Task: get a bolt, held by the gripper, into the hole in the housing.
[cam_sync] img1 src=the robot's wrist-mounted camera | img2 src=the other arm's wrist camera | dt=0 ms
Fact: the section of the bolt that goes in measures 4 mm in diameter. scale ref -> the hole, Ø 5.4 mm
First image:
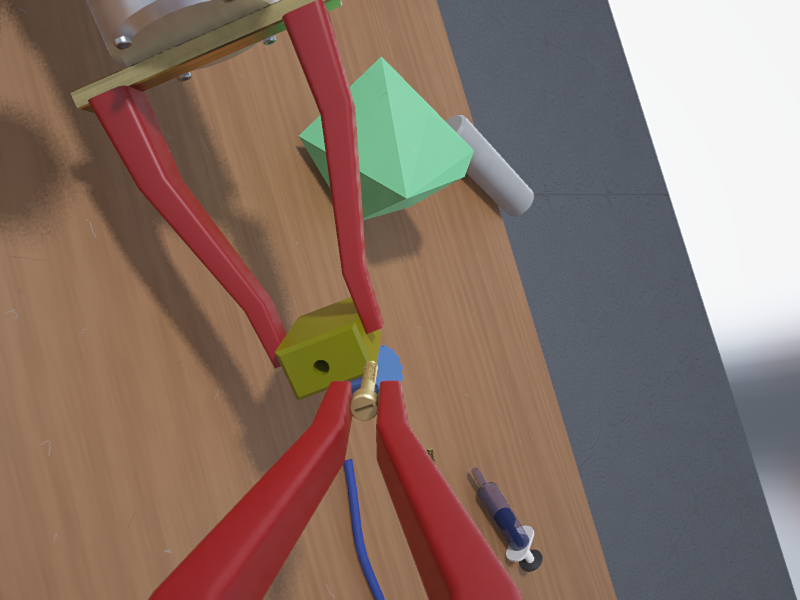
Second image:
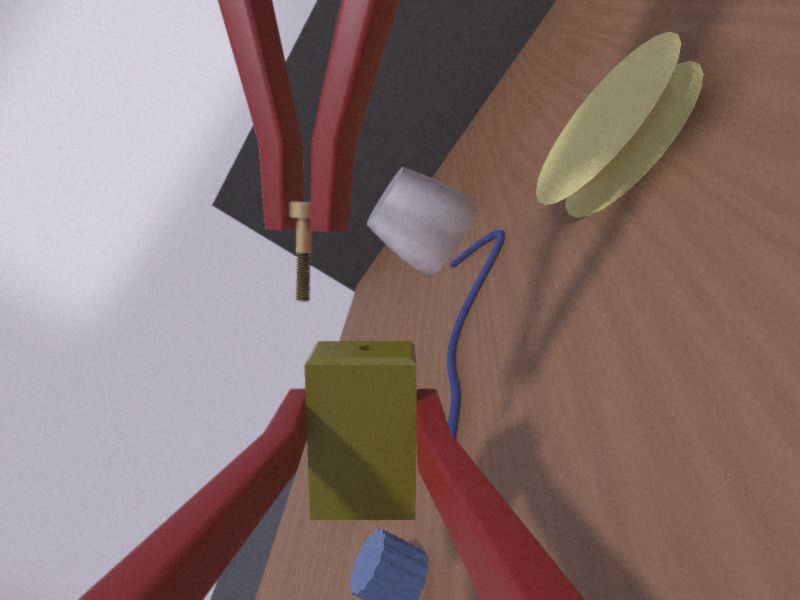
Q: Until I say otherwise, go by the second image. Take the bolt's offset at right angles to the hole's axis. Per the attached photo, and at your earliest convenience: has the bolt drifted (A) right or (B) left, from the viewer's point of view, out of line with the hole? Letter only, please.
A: B

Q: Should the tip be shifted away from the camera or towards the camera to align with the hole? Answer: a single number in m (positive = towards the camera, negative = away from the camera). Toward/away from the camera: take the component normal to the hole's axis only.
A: 0.004

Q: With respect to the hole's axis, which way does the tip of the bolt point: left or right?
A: left

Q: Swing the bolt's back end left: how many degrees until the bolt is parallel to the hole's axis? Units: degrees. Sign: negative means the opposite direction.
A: 3.0

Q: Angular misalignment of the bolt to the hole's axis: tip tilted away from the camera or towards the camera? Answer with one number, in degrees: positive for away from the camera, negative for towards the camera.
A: -3.0

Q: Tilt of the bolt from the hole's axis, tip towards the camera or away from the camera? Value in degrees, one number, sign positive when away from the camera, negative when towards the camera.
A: -3.0
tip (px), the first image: [371, 366]
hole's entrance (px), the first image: [321, 367]
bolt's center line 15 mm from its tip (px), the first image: [367, 389]
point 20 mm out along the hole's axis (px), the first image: [311, 391]
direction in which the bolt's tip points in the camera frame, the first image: [0.03, -0.30, 0.95]
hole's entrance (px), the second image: [369, 347]
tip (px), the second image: [302, 300]
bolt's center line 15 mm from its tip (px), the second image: [303, 243]
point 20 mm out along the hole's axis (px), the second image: [368, 273]
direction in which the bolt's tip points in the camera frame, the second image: [-0.05, 0.99, 0.15]
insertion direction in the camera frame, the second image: [0.00, 0.98, 0.21]
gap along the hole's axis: 0.013 m
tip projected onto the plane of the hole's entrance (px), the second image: [304, 346]
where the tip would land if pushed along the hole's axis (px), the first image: [373, 353]

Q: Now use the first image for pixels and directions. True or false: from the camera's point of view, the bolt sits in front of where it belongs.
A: True
